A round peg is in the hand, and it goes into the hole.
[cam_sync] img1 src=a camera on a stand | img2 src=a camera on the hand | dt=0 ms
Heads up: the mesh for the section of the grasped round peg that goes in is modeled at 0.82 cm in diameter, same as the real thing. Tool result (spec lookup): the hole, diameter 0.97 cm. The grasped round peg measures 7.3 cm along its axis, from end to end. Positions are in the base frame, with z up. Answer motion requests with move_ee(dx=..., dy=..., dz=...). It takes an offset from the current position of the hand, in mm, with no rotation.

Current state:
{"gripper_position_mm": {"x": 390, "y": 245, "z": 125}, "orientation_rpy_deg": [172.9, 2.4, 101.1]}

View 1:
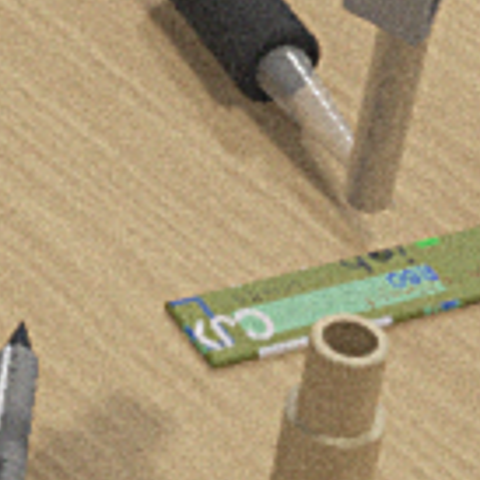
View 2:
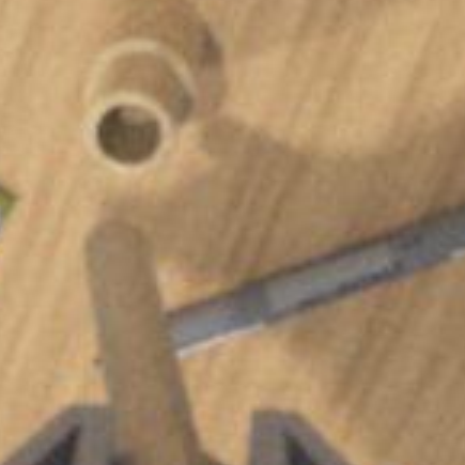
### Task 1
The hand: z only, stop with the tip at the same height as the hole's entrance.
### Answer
move_ee(dx=0, dy=0, dz=-32)

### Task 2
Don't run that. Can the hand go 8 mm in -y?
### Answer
move_ee(dx=0, dy=-8, dz=0)
